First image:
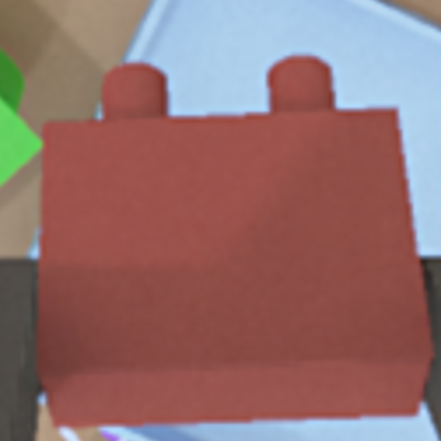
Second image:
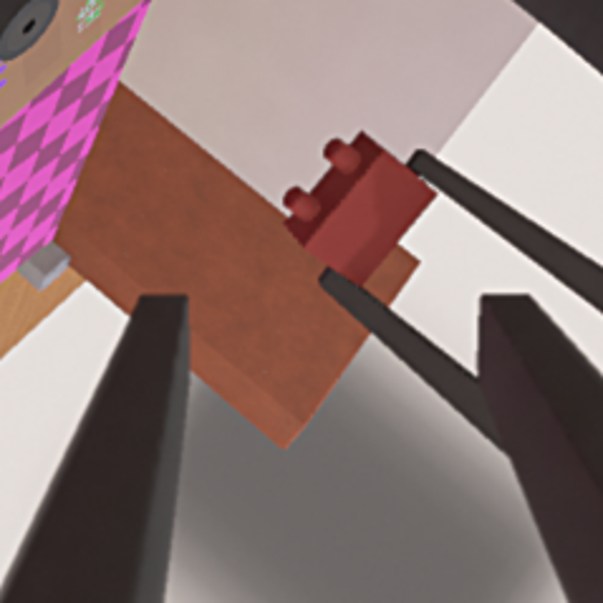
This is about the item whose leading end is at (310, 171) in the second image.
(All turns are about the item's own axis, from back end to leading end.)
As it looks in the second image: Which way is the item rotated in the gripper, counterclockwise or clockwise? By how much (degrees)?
clockwise, 4.2°
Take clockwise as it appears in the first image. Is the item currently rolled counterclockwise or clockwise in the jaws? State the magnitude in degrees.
counterclockwise, 4.2°
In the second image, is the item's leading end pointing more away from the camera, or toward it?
toward
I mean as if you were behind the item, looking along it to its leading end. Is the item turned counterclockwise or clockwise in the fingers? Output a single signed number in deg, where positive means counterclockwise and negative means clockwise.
4.2
